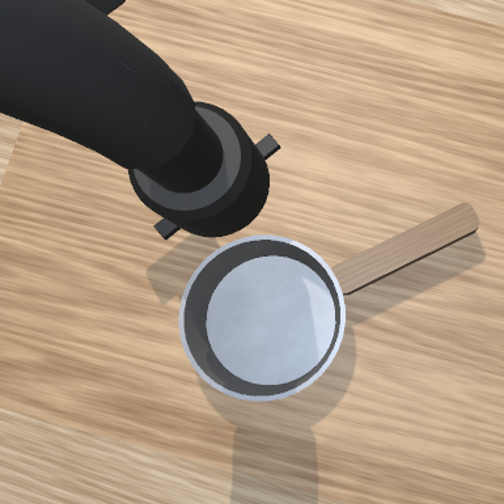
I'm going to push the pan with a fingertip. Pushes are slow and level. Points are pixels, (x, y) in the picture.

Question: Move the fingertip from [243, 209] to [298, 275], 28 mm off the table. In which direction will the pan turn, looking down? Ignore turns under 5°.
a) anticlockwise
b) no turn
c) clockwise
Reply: c
